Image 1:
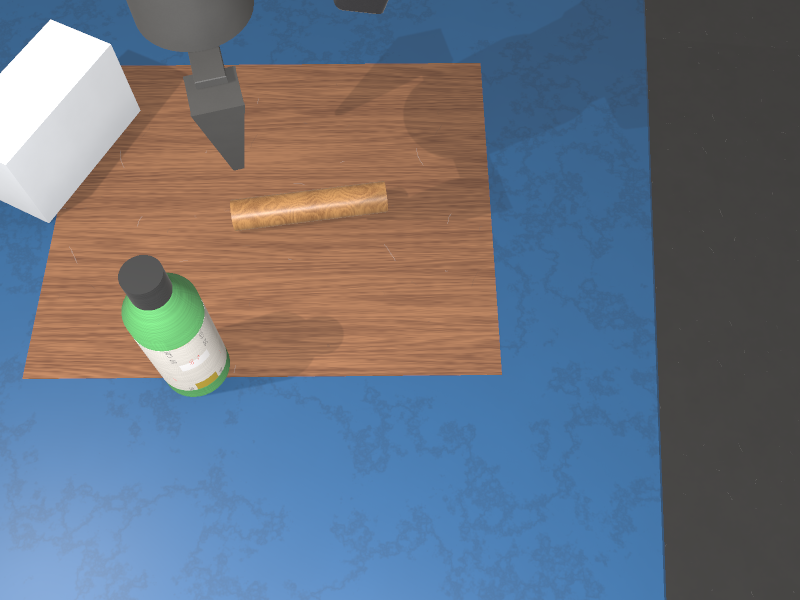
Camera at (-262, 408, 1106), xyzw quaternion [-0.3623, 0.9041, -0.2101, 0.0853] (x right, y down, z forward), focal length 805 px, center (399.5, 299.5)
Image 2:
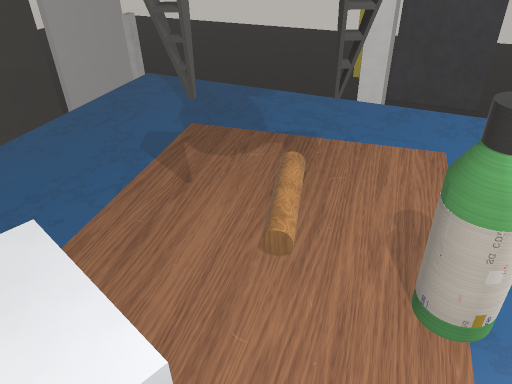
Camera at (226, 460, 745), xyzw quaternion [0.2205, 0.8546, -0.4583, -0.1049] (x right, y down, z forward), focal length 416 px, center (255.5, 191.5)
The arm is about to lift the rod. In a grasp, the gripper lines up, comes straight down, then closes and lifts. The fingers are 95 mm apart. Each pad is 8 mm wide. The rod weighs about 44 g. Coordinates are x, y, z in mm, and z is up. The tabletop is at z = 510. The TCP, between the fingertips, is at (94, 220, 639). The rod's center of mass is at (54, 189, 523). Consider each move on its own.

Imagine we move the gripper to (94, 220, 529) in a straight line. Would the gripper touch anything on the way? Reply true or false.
false

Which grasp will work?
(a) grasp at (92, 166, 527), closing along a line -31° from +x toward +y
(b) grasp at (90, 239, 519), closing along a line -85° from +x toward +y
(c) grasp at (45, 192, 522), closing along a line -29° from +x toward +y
(c)

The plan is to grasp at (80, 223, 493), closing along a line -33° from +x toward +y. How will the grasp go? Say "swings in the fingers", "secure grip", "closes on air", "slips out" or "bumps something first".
bumps something first

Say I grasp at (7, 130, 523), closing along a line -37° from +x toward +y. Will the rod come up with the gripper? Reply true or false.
false

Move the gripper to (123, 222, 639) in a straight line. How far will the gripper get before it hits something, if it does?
All the way

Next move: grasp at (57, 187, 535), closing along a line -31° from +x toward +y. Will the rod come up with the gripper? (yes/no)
no
